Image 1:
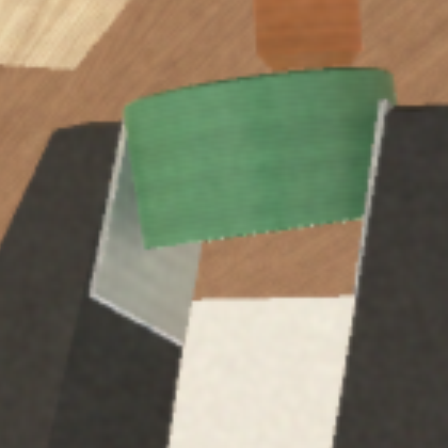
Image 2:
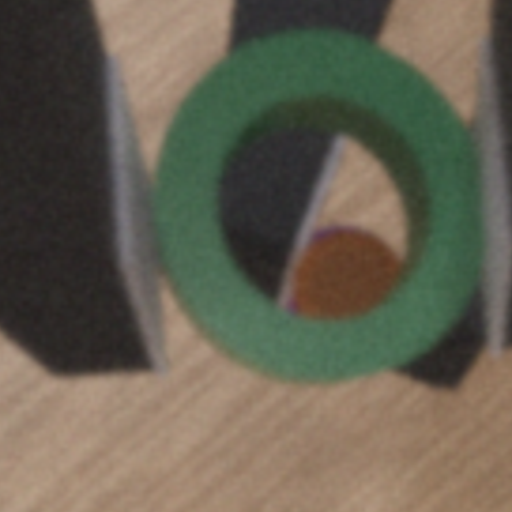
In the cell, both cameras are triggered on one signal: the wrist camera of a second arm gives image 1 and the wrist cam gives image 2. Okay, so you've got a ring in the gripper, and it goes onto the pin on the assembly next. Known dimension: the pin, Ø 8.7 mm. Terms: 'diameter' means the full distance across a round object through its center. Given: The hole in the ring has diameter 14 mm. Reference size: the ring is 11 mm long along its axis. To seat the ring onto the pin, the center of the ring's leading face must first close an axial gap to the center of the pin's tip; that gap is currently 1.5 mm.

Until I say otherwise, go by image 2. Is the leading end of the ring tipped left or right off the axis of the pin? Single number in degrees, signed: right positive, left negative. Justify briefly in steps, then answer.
Leading end at (308,230)
10 mm back along its center line: (323,212)
If it were straight, that would be at (307,223)
The difference has a component of 16.6 px right
At about 15.32 px/mm, that's 16.6 / 15.32 = 1.1 mm
Its rear end leans asin(1.1 / 10) = 6° that way, so its leading end points left
Answer: -6

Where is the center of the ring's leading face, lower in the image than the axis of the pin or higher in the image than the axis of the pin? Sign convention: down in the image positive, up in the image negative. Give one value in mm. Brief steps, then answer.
Leading end at (308,230), pin at (351,290)
Gap along the axis ≈ 1.5 mm
Pushed straight on, it lands at (308,231)
Its miss has a component of 59.1 px up in the image
Scale that way ≈ 14.32 px/mm
Offset = 59.1 / 14.32 = 4.1 mm
Answer: -4.1

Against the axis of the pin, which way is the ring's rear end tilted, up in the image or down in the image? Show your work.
Leading end at (308,230)
10 mm back along its center line: (323,212)
If it were straight, that would be at (307,223)
The difference has a component of 11.7 px up in the image
At about 15.98 px/mm, that's 11.7 / 15.98 = 0.7 mm
Its rear end leans asin(0.7 / 10) = 4° that way, so its leading end points down in the image
Answer: up

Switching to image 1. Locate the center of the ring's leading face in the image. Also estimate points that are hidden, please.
(259,90)

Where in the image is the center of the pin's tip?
(311,67)

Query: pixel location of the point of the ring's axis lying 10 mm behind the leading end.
(277,212)

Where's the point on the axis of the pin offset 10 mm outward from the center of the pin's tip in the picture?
(319,188)

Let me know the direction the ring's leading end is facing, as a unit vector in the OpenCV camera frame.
[-0.14, -0.99, -0.04]

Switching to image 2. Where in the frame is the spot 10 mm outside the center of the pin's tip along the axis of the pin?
(353,289)

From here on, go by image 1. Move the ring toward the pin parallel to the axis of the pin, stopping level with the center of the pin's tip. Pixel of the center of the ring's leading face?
(257,70)
